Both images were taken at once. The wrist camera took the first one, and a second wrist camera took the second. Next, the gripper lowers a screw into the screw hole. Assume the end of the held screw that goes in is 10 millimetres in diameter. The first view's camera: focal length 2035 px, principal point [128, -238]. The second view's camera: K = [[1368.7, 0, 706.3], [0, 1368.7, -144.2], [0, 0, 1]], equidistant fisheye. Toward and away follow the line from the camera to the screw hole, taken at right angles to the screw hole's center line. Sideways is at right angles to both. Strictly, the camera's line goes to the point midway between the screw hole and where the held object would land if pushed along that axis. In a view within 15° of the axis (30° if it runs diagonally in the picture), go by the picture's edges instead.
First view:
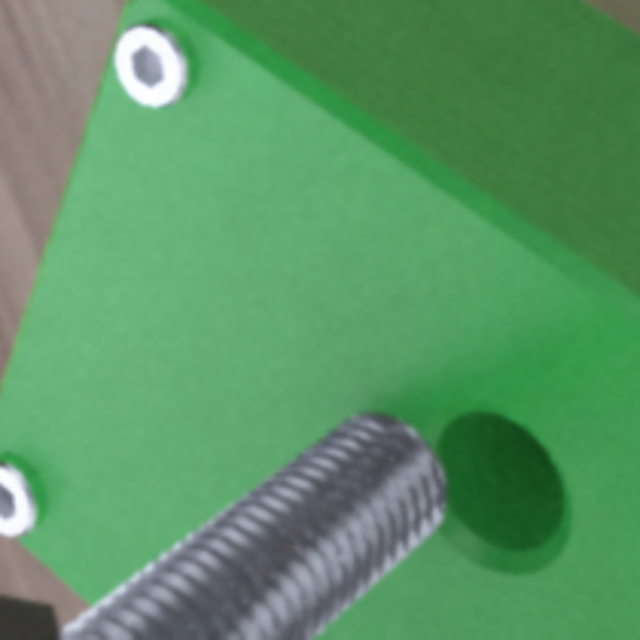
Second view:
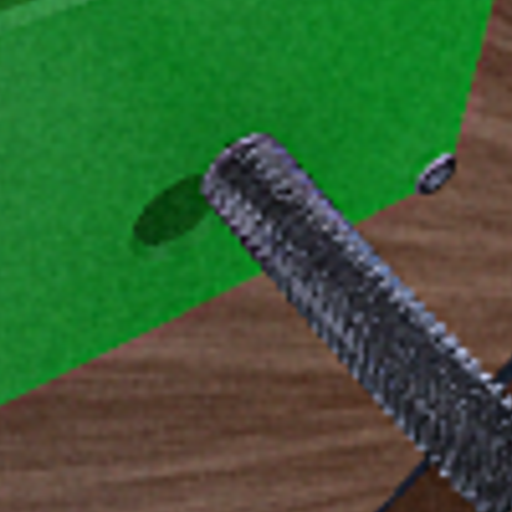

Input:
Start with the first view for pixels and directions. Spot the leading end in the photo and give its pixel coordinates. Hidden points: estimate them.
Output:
[390, 473]

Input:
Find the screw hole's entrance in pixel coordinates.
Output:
[490, 488]

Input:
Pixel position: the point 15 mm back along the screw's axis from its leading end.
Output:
[274, 568]

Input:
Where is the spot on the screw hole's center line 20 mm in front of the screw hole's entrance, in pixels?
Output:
[335, 625]

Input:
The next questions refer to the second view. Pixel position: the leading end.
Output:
[239, 166]

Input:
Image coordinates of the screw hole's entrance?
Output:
[181, 217]

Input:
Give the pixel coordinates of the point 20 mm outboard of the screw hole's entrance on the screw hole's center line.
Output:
[296, 360]

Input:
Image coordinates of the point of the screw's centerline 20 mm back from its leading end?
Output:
[357, 305]

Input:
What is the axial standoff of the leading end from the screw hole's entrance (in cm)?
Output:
0.01

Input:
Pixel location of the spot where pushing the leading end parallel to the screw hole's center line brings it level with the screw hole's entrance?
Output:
[238, 165]

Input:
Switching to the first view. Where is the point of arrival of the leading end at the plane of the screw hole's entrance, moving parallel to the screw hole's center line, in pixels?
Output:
[391, 472]

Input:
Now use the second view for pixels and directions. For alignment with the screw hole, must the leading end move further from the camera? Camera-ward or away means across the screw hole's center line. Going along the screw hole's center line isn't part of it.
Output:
yes

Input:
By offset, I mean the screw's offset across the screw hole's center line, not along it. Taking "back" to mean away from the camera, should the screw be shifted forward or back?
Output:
back
